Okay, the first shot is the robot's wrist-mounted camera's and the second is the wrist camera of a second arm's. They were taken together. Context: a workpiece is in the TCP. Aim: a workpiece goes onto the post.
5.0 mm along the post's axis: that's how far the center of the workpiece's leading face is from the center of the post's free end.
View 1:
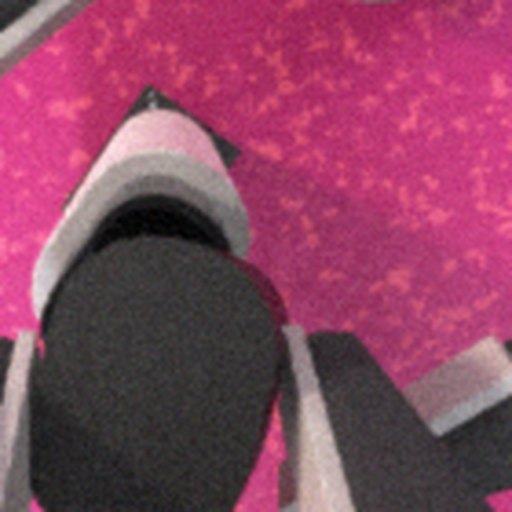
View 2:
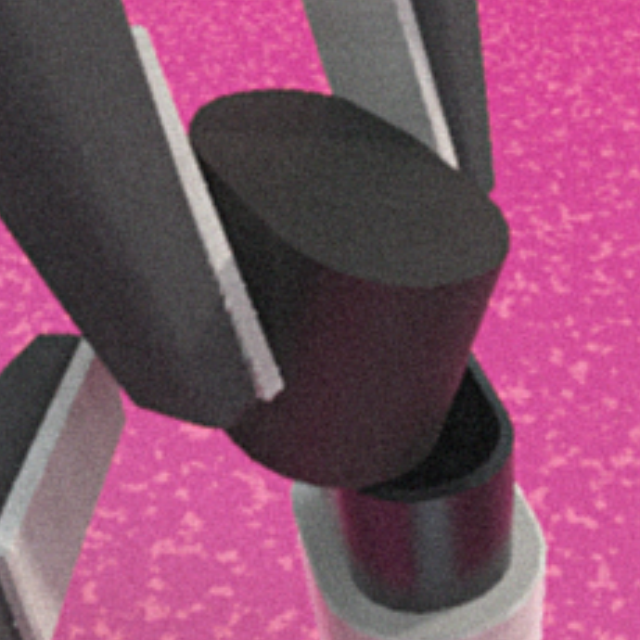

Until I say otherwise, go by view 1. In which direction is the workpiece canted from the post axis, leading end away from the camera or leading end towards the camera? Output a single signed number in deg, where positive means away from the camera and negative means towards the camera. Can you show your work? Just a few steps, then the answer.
Leading end at (186, 375)
20 mm back along its center line: (154, 394)
If it were straight, that would be at (190, 440)
The difference has a component of 41.3 px towards the camera
At about 8.49 px/mm, that's 41.3 / 8.49 = 4.9 mm
Its back end leans asin(4.9 / 20) = 14° that way, so its leading end points away from the camera
Answer: +14

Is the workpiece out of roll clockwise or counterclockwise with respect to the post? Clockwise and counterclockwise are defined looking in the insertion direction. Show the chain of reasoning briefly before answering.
Across its leading end, its midline runs from (100, 350) to (276, 402)
Matched to the post, that would run from (115, 319) to (260, 434)
So it's rolled about 22° counterclockwise
Answer: counterclockwise

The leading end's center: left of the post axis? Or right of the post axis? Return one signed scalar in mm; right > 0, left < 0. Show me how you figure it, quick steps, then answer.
Leading end at (186, 375), post at (135, 298)
Gap along the axis ≈ 5.0 mm
Pushed straight on, it lands at (185, 362)
Its miss has a component of 50.9 px right
Scale that way ≈ 7.36 px/mm
Offset = 50.9 / 7.36 = 6.9 mm
Answer: +6.9

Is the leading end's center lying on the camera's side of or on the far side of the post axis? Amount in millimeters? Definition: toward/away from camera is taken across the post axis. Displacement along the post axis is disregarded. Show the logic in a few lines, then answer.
View 1: leading end at (186, 375), post at (135, 298)
View 2: leading end at (295, 371), post at (403, 401)
Let g be the gap along the axis, d the offset away from view 1's camera, and s the offset to the right in view 1
s ≈ 6.9 mm
In view 1 it looks 9.2 mm out along the axis: 0.27 g + 0.96 d - 0.1 s = 9.2
In view 2 it looks 4.1 mm out along the axis: 0.74 g + 0.44 d - 0.51 s = 4.1
Solving: g = 5.0 mm, d = 8.9 mm
Answer: far side, 8.9 mm

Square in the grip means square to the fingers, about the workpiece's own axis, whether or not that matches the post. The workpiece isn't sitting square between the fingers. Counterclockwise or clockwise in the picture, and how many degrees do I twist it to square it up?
Counterclockwise, 16°
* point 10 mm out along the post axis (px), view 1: (133, 320)
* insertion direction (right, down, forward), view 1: [0.03, -0.23, 0.97]
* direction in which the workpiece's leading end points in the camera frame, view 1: [0.23, 0.02, 0.97]
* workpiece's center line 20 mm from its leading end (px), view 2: (335, 217)
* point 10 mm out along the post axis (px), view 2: (397, 330)
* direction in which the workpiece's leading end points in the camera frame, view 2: [-0.25, 0.81, 0.54]
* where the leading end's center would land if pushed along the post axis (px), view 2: (301, 406)
